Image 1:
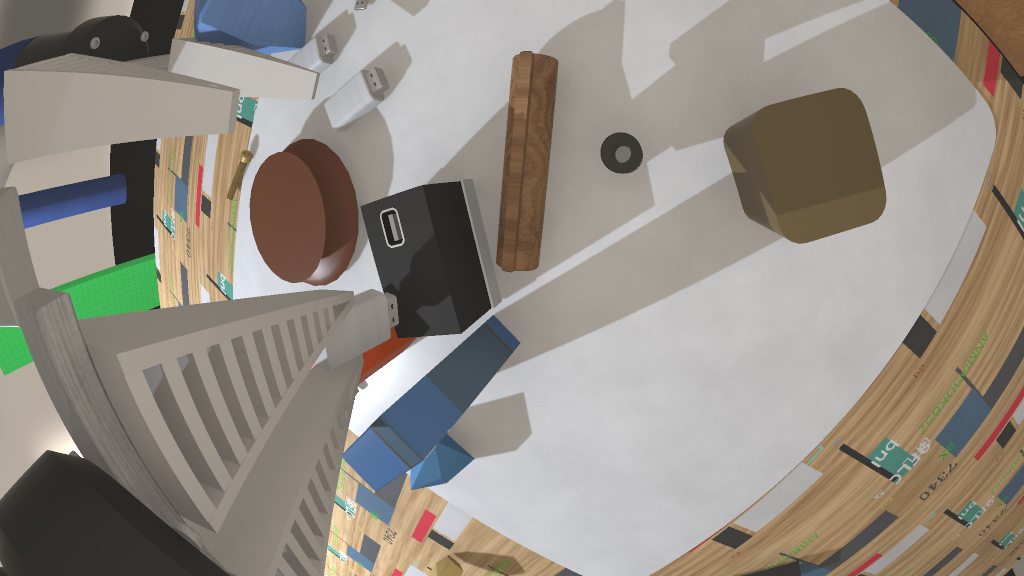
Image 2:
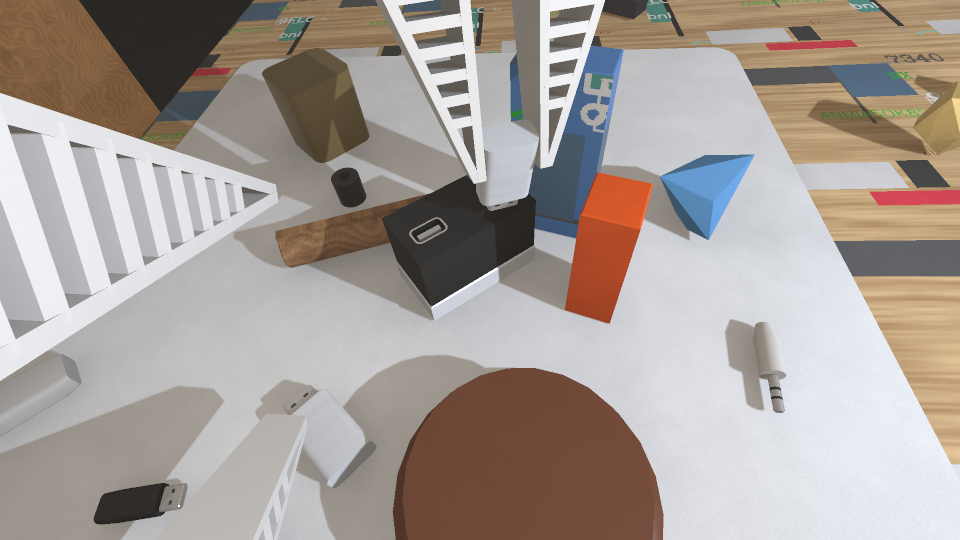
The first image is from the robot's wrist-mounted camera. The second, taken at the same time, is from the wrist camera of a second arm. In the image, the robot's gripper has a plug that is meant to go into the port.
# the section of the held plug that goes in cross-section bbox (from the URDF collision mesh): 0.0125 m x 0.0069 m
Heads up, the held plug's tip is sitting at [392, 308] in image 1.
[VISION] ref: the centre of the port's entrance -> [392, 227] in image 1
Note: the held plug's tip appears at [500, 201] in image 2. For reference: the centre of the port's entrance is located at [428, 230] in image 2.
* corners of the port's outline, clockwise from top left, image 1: [380, 213], [395, 208], [403, 242], [389, 246]
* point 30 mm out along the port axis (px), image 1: [334, 244]
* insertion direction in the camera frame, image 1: [0.35, -0.29, 0.89]
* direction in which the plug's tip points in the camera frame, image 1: [0.51, -0.30, 0.81]
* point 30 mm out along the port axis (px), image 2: [414, 170]
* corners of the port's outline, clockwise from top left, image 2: [409, 232], [437, 217], [447, 228], [418, 243]
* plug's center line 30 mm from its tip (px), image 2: [507, 147]
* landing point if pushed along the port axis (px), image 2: [501, 207]
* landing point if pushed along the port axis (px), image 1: [397, 305]
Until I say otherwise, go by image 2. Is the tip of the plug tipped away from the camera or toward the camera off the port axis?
away
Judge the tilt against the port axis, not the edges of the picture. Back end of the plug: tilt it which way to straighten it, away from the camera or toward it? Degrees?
Away from the camera, 10°
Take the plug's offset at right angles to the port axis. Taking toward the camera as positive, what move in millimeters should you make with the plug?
7 mm
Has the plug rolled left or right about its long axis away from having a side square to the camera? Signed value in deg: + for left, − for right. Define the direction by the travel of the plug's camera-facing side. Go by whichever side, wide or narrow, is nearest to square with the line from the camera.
-24
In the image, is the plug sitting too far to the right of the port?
Yes
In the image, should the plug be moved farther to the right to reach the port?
No
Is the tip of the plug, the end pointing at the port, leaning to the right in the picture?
No
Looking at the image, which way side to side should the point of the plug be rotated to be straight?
Right
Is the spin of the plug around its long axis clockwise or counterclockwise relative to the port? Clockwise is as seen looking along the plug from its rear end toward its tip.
clockwise
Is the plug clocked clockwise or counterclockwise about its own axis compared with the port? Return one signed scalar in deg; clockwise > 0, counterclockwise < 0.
18
